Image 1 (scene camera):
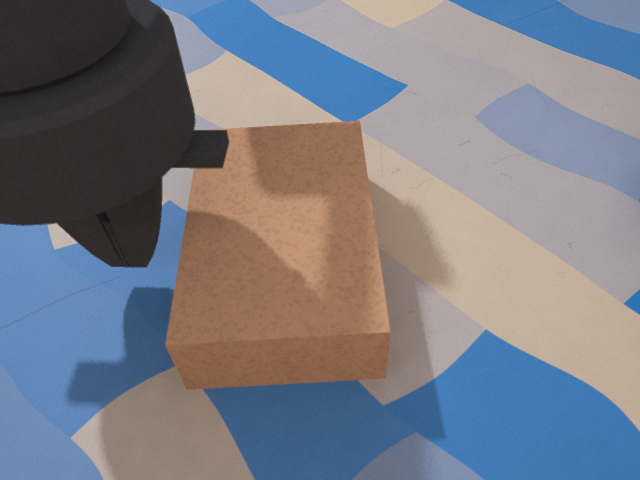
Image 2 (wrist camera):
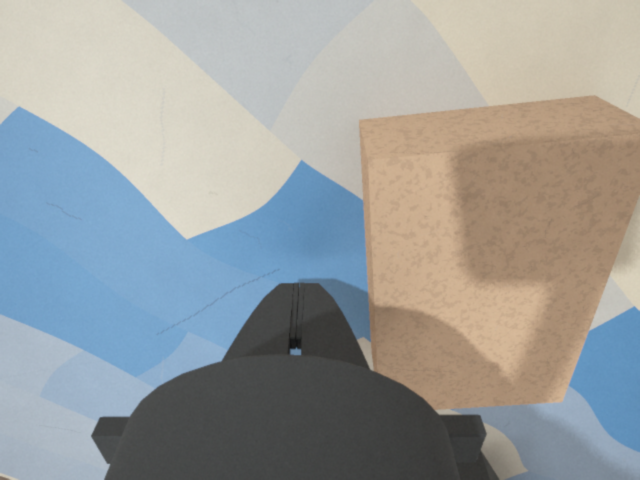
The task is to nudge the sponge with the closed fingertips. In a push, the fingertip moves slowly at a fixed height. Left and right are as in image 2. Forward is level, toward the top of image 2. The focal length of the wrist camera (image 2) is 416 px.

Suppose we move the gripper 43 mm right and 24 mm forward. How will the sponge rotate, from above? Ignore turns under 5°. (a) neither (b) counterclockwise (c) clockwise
c

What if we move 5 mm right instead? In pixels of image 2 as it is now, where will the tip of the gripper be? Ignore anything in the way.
(312, 287)
